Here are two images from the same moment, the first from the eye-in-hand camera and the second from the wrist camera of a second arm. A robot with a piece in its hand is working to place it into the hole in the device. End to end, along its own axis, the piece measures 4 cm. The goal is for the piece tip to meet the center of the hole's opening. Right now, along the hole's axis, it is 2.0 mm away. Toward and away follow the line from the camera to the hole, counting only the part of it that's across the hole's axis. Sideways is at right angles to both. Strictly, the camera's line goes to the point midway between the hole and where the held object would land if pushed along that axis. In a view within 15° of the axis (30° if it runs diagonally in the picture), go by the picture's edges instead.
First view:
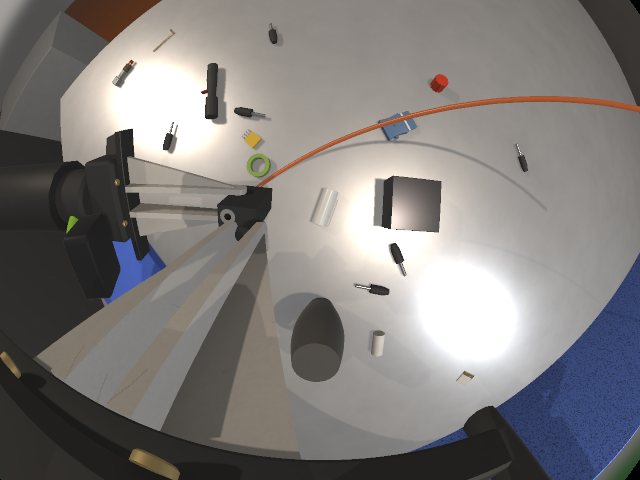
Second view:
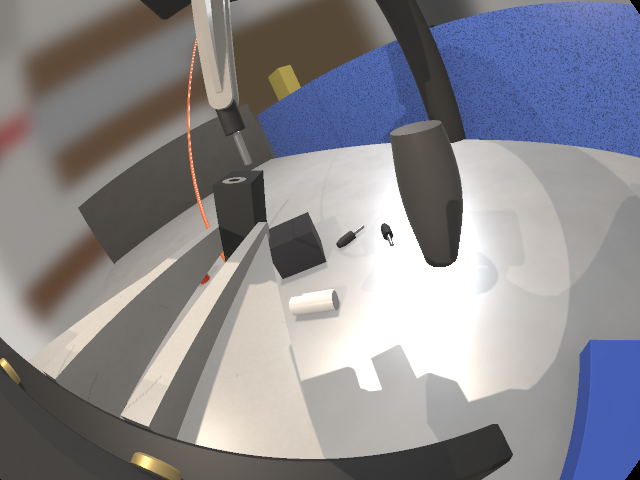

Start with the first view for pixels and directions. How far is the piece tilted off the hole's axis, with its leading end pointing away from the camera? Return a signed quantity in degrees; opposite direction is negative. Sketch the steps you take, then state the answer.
If it were straight, the piece would be seen about 30° from end-on
It's seen about 14° from end-on
Its rear end leans 30 - 14 = 16° towards the camera, so its leading end points away from the camera
Final answer: 16
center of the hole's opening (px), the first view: (227, 216)
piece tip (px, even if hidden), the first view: (263, 224)
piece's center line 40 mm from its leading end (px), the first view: (242, 235)
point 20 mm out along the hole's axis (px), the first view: (213, 231)
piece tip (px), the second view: (249, 164)
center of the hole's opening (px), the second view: (234, 180)
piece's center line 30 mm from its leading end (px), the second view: (227, 110)
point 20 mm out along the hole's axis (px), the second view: (230, 132)
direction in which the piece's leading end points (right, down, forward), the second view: [0.33, 0.85, 0.41]
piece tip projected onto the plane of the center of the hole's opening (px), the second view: (249, 168)
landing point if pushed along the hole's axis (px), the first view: (263, 222)
